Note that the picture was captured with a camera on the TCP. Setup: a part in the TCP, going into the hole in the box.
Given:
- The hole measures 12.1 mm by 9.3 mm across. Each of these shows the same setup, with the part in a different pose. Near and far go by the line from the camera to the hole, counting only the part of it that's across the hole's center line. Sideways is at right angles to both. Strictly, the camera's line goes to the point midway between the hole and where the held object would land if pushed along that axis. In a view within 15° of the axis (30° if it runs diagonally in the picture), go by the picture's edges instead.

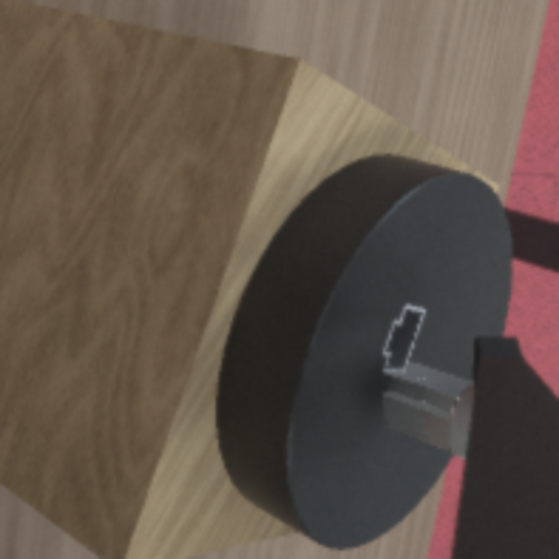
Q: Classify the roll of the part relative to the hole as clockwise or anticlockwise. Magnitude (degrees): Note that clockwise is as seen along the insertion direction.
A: anticlockwise, 27°
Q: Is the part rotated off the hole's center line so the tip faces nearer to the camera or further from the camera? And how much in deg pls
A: further, 4°
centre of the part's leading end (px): (398, 393)
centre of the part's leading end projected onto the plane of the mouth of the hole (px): (388, 389)

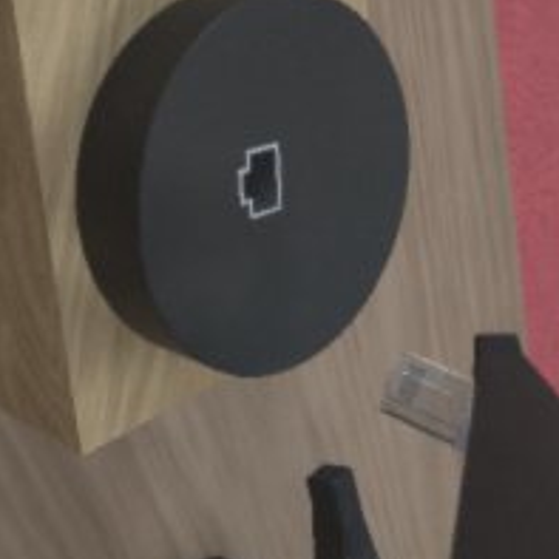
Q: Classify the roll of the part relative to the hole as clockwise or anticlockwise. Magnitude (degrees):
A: clockwise, 31°
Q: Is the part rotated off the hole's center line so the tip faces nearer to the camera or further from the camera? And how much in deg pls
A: nearer, 15°
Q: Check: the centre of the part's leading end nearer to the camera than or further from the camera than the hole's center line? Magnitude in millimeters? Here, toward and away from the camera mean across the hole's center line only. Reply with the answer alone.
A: further, 16.4 mm
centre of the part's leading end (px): (395, 380)
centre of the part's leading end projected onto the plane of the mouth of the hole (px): (274, 337)

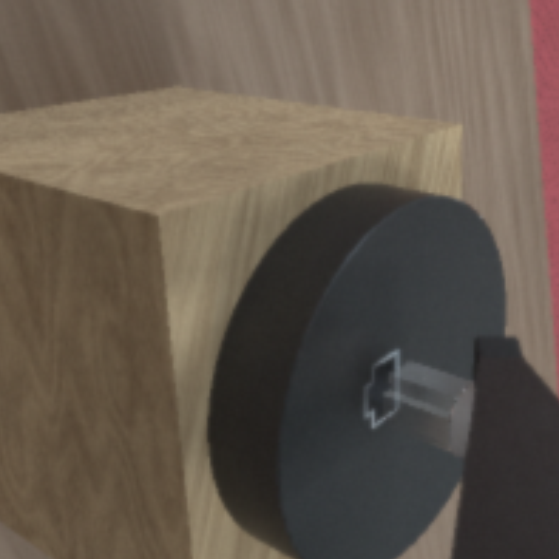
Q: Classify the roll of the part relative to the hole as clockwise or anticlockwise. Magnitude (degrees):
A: 0°
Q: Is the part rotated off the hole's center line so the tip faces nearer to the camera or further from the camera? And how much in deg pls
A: 0°
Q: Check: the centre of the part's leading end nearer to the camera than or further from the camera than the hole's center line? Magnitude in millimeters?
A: 0.0 mm
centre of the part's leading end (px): (398, 393)
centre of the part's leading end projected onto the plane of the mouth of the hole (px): (385, 388)

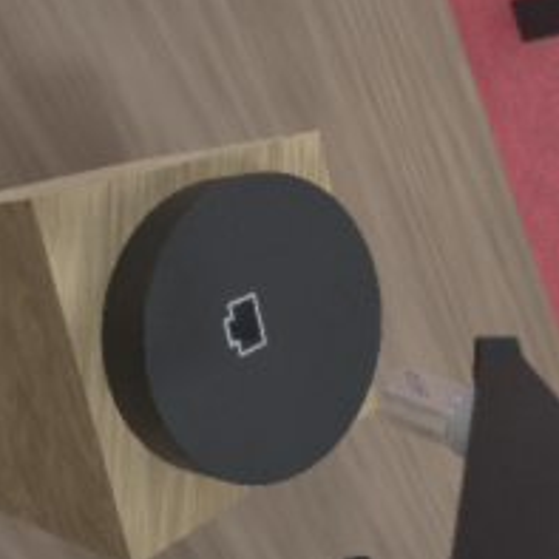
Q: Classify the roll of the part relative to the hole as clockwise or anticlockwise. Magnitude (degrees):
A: anticlockwise, 28°
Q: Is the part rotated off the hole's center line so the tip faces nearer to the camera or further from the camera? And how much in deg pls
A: nearer, 8°
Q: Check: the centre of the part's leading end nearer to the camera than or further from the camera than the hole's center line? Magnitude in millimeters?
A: nearer, 7.3 mm
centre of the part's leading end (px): (398, 393)
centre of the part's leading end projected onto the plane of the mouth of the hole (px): (217, 371)
